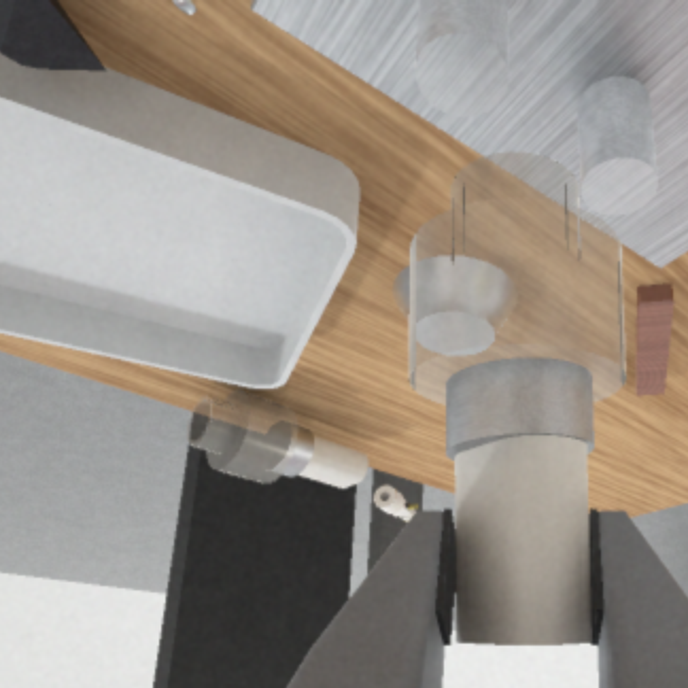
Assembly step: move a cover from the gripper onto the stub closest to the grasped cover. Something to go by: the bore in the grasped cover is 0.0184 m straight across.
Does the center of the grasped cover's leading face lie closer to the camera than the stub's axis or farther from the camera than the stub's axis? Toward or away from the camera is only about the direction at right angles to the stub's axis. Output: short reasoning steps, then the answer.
Leading end at [515, 191], stub at [462, 77]
Gap along the axis ≈ 23.2 mm
Pushed straight on, it lands at [514, 92]
Its miss has a component of 12.3 px farther from the camera
Scale that way ≈ 4.78 px/mm
Offset = 12.3 / 4.78 = 2.6 mm
So: Farther
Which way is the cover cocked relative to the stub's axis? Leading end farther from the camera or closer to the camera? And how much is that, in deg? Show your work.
Leading end at [515, 191]
50 mm back along its center line: [519, 467]
If it were straight, that would be at [518, 451]
The difference has a component of 21.1 px farther from the camera
At about 2.36 px/mm, that's 21.1 / 2.36 = 8.9 mm
Its tail end leans asin(8.9 / 50) = 10° that way, so its leading end points closer to the camera
So: 10° closer
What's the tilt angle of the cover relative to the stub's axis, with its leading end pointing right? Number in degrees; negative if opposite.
-1
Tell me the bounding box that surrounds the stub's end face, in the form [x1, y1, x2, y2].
[415, 33, 508, 116]
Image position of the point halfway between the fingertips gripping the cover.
[521, 528]
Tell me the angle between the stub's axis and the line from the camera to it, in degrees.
40
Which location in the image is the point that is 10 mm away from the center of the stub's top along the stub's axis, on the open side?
[461, 119]
